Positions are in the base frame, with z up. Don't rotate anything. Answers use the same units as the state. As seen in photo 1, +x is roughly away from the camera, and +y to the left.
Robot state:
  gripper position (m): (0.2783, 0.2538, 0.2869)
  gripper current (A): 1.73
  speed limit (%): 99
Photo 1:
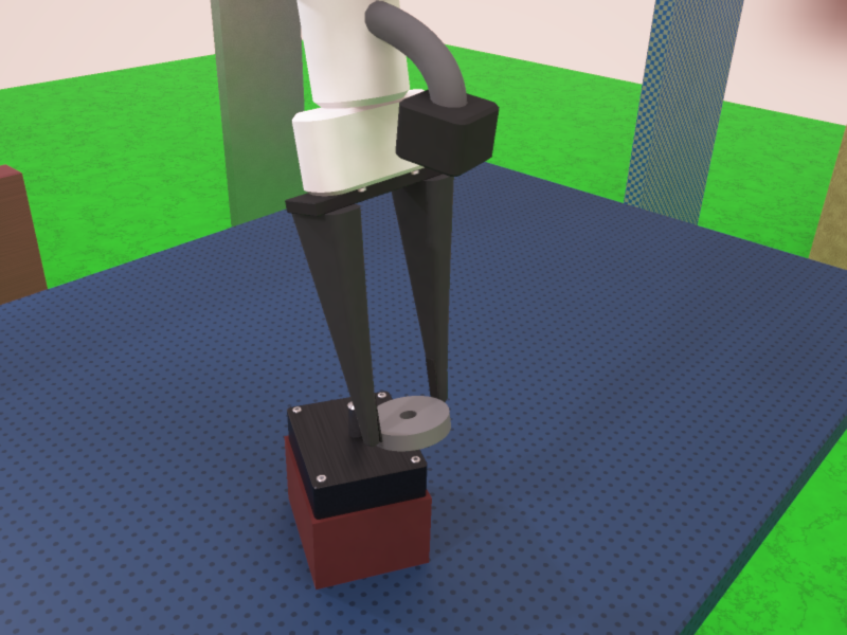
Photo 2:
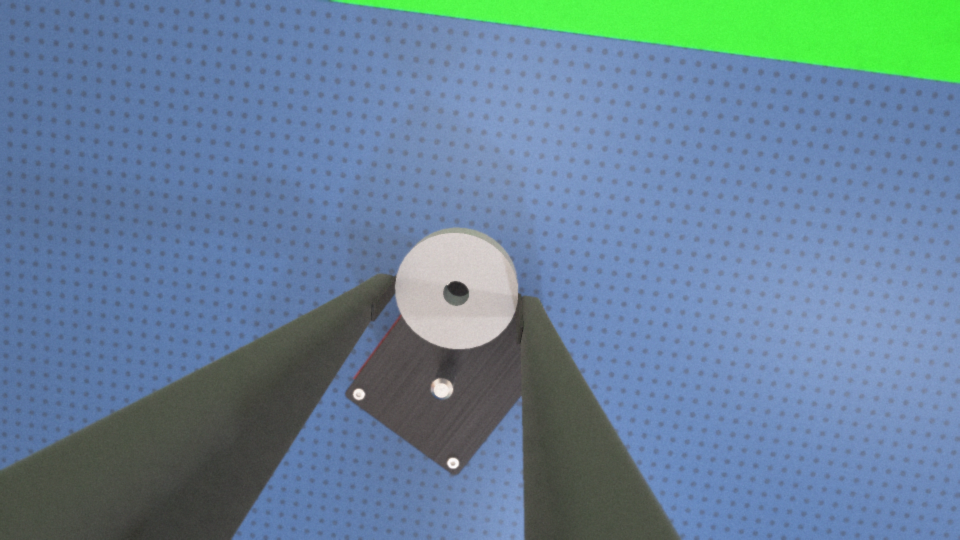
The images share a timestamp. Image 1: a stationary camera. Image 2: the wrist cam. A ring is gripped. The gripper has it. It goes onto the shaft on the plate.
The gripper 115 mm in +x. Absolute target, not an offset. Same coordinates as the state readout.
(0.3933, 0.2538, 0.2869)

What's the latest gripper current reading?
1.73 A

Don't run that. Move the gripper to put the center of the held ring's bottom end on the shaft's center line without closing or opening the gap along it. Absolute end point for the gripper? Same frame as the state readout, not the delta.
(0.3054, 0.2861, 0.2869)
